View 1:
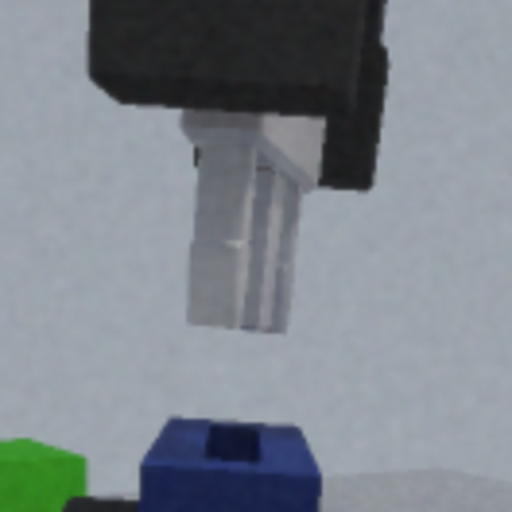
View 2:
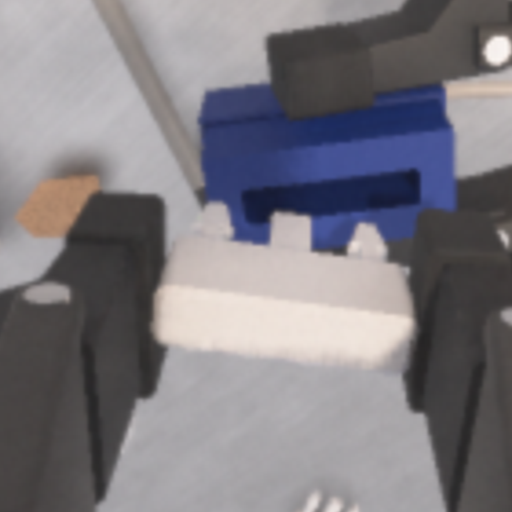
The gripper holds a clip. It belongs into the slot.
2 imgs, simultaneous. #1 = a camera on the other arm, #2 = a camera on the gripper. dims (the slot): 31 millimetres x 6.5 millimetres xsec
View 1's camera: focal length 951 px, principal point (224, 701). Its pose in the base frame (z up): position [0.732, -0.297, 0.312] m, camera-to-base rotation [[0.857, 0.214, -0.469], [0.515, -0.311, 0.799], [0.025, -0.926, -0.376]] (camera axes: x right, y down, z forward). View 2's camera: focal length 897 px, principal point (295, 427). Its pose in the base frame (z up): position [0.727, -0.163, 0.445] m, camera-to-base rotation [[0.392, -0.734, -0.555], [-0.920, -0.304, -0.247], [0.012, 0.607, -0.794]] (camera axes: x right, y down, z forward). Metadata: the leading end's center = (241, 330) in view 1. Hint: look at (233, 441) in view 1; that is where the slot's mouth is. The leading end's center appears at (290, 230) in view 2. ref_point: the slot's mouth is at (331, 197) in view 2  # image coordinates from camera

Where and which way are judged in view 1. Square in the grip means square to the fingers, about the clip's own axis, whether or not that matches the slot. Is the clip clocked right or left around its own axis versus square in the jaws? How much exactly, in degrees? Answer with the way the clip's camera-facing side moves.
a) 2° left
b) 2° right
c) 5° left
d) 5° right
c

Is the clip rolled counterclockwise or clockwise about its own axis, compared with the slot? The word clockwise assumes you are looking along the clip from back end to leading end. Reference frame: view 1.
clockwise

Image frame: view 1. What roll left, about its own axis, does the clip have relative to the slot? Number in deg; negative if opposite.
15

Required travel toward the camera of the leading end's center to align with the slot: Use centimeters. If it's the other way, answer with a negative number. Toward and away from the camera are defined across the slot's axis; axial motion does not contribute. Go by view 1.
0.74

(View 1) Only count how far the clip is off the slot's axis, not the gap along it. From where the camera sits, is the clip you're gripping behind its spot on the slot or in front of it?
Behind
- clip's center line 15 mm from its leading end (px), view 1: (254, 193)
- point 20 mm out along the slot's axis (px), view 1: (245, 260)
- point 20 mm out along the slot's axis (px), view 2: (337, 244)
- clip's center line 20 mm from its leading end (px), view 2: (287, 282)
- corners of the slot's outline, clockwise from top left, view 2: (240, 190), (420, 167), (421, 204), (245, 226)
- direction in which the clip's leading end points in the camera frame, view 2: [0.01, -0.55, 0.83]
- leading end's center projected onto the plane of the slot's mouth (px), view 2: (289, 202)
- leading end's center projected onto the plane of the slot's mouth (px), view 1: (234, 434)
